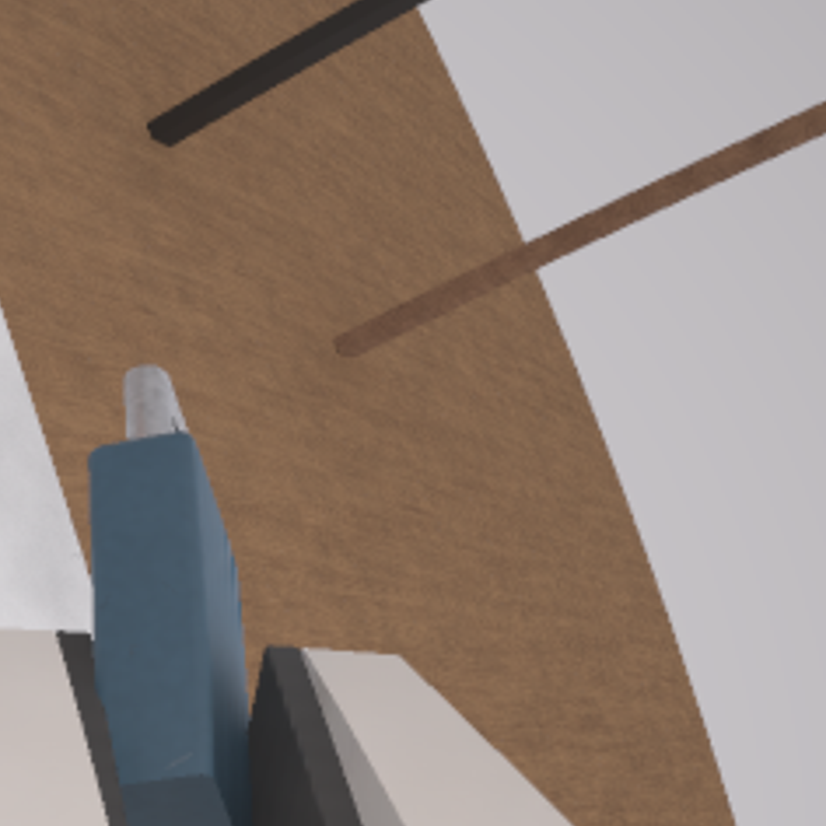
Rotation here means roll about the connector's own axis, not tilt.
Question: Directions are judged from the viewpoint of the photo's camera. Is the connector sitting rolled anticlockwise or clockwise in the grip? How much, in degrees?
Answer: Anticlockwise, 24 deg
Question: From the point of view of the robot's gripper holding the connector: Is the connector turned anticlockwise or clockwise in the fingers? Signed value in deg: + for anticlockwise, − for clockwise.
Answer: 24
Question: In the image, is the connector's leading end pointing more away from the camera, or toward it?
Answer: Away
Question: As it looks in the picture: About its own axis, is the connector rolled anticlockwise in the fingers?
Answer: Yes
